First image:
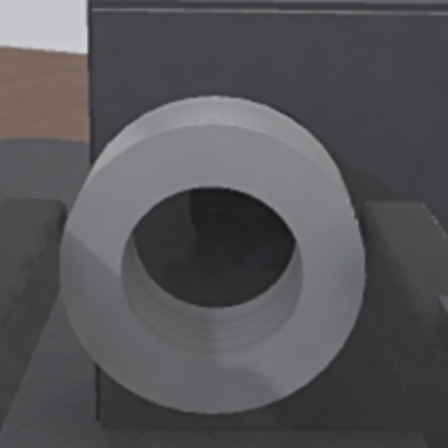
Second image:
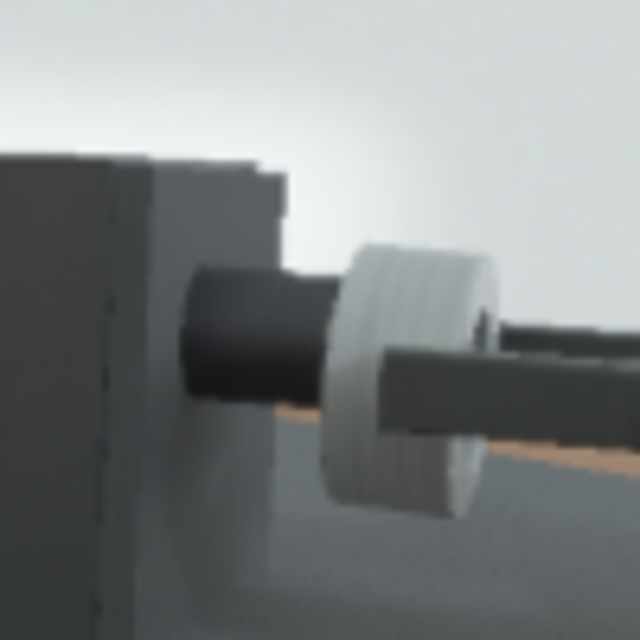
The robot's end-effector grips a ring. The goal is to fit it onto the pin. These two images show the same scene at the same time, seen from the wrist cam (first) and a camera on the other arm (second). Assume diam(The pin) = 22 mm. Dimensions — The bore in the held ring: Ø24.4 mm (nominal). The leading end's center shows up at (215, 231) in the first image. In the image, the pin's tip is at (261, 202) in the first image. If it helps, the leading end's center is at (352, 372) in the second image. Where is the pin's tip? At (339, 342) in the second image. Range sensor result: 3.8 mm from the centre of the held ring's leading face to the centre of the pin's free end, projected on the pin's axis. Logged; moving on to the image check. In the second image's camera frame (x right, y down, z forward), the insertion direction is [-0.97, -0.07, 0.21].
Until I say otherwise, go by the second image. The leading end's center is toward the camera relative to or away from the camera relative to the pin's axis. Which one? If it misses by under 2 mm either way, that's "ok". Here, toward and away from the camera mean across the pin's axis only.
Toward
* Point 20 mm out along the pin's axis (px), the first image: (267, 237)
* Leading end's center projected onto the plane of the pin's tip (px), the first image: (215, 225)

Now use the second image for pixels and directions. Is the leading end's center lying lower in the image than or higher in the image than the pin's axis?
Lower

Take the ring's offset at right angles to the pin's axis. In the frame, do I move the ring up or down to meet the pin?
up
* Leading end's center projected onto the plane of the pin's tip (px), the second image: (328, 370)
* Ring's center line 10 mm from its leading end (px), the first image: (213, 253)
